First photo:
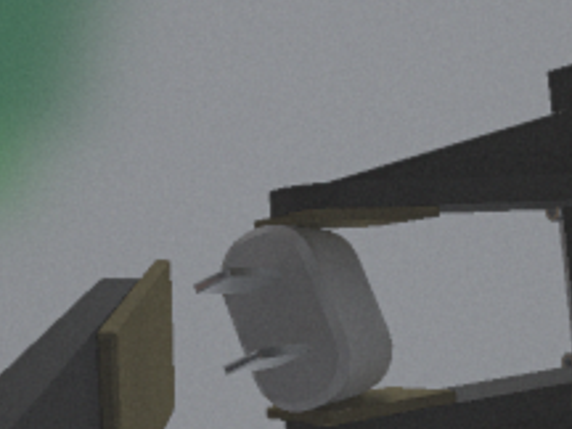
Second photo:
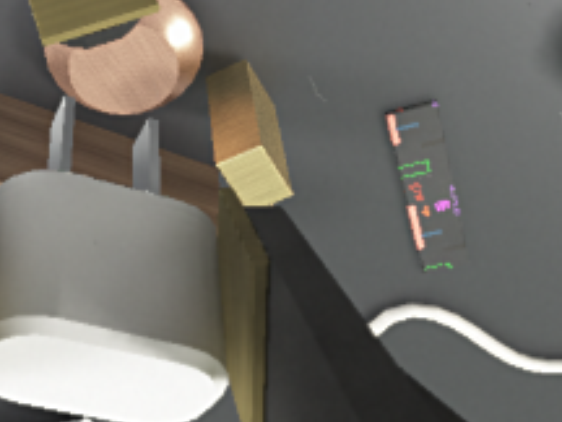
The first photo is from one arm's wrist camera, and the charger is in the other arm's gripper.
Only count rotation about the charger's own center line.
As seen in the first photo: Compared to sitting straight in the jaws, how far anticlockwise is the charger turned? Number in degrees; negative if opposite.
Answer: +20
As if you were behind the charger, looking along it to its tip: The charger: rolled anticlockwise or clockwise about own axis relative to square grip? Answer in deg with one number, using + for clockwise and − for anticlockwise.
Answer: +20
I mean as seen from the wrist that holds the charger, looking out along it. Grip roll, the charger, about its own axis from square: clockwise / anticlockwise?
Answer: clockwise
